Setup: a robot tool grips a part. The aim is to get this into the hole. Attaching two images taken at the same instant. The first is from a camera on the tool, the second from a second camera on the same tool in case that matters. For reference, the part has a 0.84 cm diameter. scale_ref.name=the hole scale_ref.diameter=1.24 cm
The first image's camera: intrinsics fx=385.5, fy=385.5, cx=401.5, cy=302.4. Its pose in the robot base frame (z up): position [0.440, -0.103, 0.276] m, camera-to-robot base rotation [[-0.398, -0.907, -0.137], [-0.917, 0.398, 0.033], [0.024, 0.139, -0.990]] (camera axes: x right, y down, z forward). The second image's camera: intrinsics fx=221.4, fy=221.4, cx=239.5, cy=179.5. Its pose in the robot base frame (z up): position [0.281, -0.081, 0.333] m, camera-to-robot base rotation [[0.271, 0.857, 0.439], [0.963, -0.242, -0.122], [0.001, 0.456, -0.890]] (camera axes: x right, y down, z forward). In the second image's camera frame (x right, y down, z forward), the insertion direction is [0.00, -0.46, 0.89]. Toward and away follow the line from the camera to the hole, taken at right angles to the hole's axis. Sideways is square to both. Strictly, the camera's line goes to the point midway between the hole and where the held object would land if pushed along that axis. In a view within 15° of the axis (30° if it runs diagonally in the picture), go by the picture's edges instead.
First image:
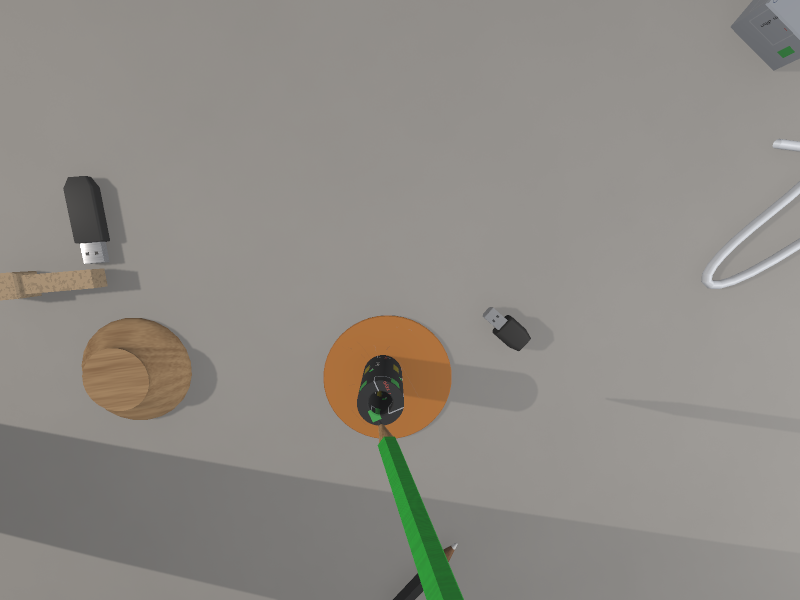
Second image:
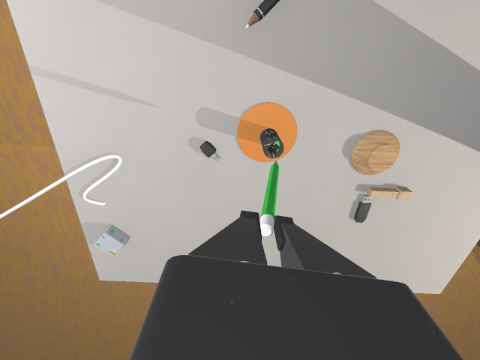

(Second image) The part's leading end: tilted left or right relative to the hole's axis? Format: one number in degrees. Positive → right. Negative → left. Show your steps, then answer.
Leading end at (276, 161)
50 mm back along its center line: (273, 180)
If it were straight, that would be at (284, 183)
The difference has a component of 9.4 px left
At about 1.21 px/mm, that's 9.4 / 1.21 = 7.8 mm
Its tail end leans asin(7.8 / 50) = 9° that way, so its leading end points right
=> 9
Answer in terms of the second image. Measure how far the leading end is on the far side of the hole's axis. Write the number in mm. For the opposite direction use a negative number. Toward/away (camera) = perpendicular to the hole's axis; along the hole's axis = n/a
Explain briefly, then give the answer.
The second image: leading end at (276, 161), hole at (273, 148)
The first image: leading end at (379, 421), hole at (380, 403)
Let g be the gap along the axis, d the offset away from the second image's camera, and s the offset to the right in the second image
s ≈ -2.3 mm
In the second image it looks 12.6 mm out along the axis: 0.36 g + 0.93 d + 0.01 s = 12.6
In the first image it looks 7.6 mm out along the axis: 0.38 g - 0.74 d + 0.55 s = 7.6
Solving: g = 28.4 mm, d = 2.6 mm
=> 2.6
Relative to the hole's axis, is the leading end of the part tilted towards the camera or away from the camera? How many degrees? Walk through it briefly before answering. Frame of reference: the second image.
Leading end at (276, 161)
50 mm back along its center line: (273, 180)
If it were straight, that would be at (284, 183)
The difference has a component of 6.7 px towards the camera
At about 1.04 px/mm, that's 6.7 / 1.04 = 6.4 mm
Its tail end leans asin(6.4 / 50) = 7° that way, so its leading end points away from the camera
=> Away, 7°
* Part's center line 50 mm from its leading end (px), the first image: (407, 496)
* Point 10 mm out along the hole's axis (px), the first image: (379, 411)
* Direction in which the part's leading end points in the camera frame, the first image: [-0.22, -0.16, 0.96]
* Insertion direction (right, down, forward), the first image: [-0.02, -0.14, 0.99]
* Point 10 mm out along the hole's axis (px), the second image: (274, 151)
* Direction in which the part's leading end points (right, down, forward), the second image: [0.19, -0.40, 0.90]
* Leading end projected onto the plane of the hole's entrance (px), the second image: (272, 151)
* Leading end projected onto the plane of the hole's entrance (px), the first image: (381, 396)
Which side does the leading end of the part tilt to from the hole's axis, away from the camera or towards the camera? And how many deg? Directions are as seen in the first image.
Towards, 1°
